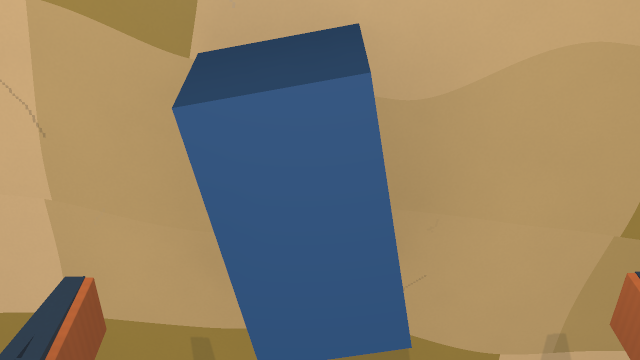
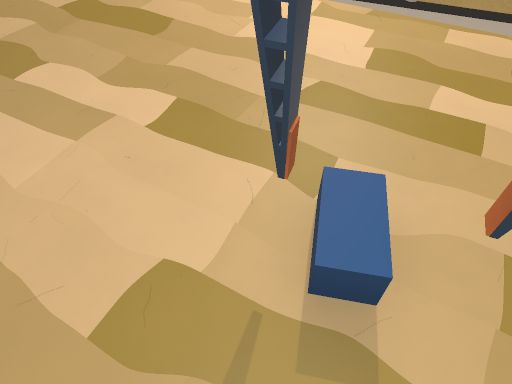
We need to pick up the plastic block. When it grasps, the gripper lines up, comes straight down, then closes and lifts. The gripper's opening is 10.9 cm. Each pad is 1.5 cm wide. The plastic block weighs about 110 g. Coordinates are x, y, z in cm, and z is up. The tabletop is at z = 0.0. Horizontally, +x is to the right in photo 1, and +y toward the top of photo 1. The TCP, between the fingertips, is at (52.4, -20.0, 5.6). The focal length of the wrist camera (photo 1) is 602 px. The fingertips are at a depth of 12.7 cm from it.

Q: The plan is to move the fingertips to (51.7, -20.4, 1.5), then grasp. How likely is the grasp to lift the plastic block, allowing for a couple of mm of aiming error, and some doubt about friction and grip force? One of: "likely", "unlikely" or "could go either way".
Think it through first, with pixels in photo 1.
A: Open fingertips: (120, 209) and (521, 206)
Their height above the table: 1.5 cm
Way in: clear.
The fingers overlap it by 2.0 cm from their tips.
Width at the pads: 4.5 cm
Once gripped, the pads press on it about 10° from head-on.
Weight: about 110 g
Center of mass: (307, 204), 0.3 cm horizontally from the middle of where it's gripped
The pads can hold that.
Answer: likely

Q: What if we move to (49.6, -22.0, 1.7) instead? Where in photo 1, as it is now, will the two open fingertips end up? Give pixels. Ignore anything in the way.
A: (56, 262) and (441, 258)

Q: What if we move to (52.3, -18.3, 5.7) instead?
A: (75, 240) and (637, 236)

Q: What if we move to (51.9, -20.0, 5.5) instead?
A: (75, 302) and (590, 297)

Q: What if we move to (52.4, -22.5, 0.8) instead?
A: (164, 255) and (526, 252)
